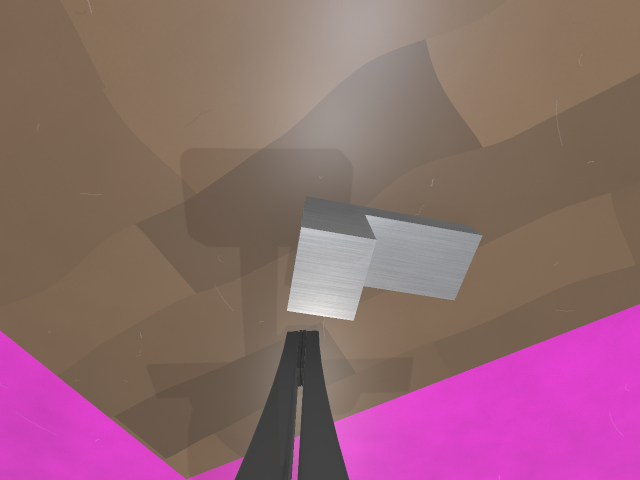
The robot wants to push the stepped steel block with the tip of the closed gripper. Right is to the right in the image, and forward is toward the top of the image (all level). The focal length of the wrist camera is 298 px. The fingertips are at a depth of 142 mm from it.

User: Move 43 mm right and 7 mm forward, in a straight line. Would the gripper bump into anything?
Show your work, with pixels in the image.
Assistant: Path of the gripper's tip: [303, 338] to [395, 326]
Height above the table: 6 mm to 6 mm
Nothing is in the way.
Answer: No
